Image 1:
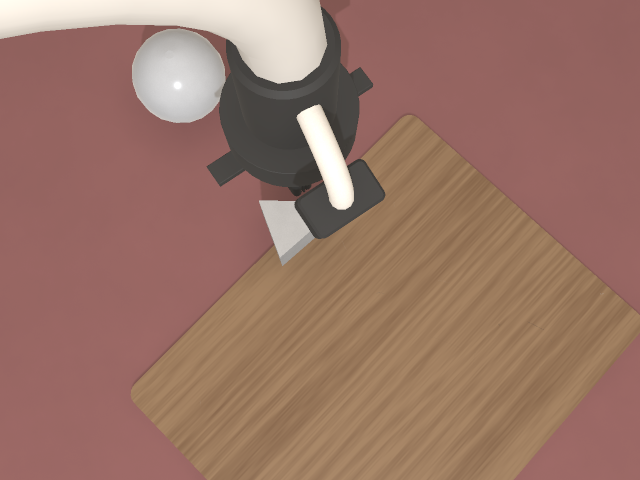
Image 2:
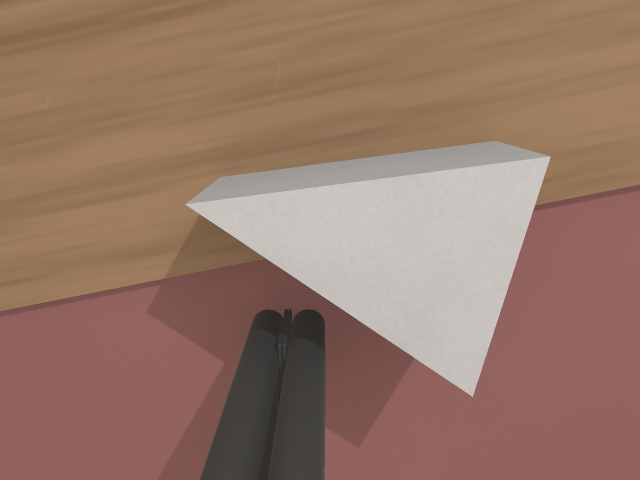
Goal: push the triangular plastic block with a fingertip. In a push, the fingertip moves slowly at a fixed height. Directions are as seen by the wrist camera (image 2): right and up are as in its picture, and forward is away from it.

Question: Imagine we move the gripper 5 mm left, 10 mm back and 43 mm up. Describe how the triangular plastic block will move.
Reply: It slides, and turns clockwise by about 30° (seen from above).
